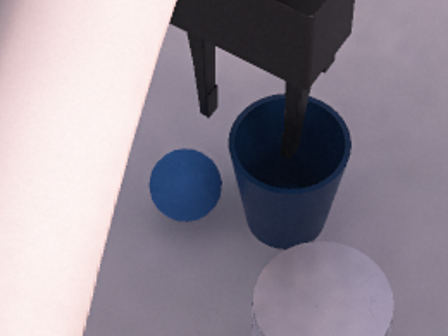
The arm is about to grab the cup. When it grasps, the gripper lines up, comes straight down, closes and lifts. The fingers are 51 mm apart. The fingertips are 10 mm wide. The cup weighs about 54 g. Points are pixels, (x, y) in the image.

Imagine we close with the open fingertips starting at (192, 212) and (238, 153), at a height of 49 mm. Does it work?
No.
